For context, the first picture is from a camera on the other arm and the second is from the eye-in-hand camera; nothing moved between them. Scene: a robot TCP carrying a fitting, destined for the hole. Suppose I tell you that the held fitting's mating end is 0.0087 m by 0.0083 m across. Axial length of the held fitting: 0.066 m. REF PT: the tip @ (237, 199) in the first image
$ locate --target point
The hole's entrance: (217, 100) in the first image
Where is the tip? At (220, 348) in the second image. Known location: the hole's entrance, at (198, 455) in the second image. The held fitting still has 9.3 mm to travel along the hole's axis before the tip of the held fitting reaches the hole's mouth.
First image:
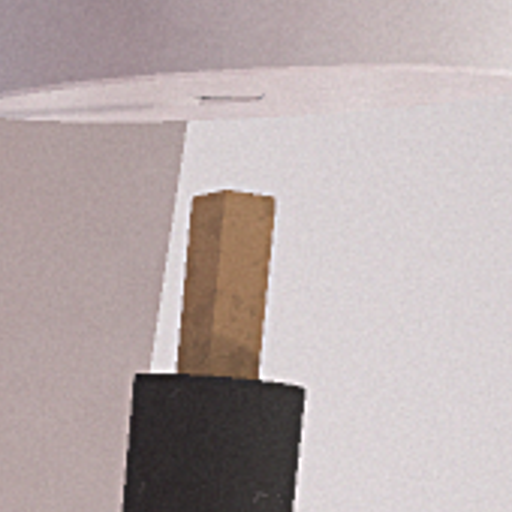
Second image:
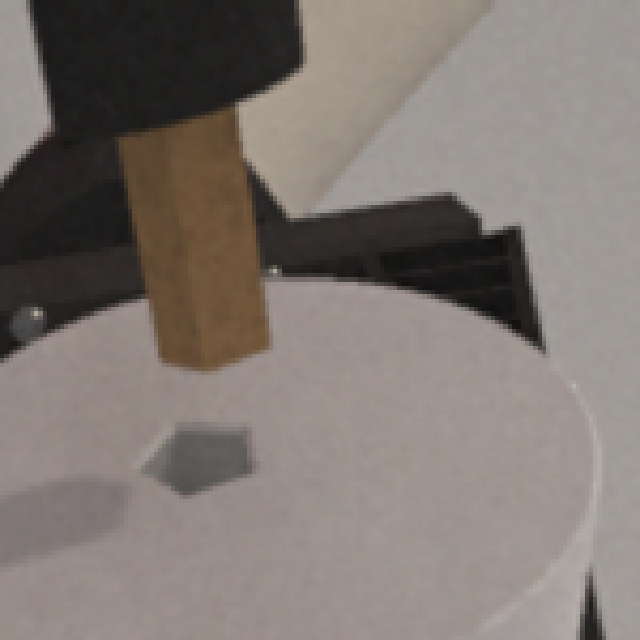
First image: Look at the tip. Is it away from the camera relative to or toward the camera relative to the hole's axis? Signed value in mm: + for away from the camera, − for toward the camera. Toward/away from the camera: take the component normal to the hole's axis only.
0.5

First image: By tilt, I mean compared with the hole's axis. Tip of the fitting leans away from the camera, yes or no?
Yes

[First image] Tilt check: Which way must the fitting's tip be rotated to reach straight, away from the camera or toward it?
The tip must be rotated 11° toward the camera.

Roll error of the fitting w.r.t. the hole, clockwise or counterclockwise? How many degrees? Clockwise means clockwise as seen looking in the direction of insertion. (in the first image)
0°

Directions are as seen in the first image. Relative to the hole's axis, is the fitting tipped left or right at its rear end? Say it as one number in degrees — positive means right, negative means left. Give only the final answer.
-6

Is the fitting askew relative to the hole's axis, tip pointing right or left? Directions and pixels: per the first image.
Right
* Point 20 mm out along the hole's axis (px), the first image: (218, 310)
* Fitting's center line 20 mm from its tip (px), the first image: (217, 401)
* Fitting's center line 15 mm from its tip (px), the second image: (185, 140)
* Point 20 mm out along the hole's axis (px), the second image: (187, 212)
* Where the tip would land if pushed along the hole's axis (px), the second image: (223, 455)
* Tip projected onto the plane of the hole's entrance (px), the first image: (237, 99)

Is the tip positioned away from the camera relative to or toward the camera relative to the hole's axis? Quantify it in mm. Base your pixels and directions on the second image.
Toward, 0.3 mm
